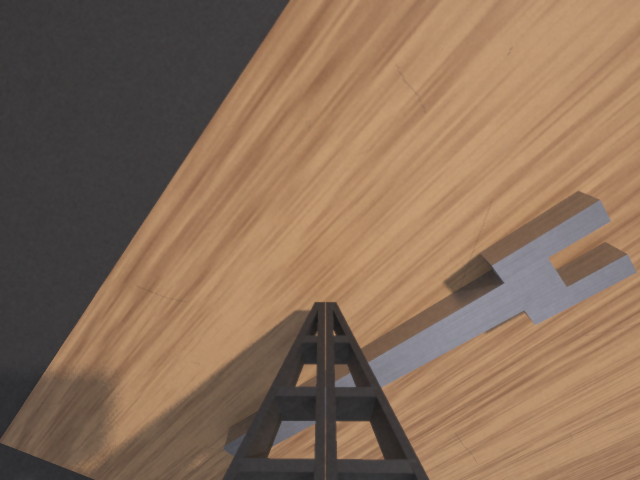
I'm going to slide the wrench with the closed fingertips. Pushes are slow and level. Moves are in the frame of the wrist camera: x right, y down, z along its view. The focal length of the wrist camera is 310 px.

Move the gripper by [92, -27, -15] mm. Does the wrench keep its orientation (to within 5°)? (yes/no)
no

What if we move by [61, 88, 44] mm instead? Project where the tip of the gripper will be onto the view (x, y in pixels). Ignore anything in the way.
[450, 471]
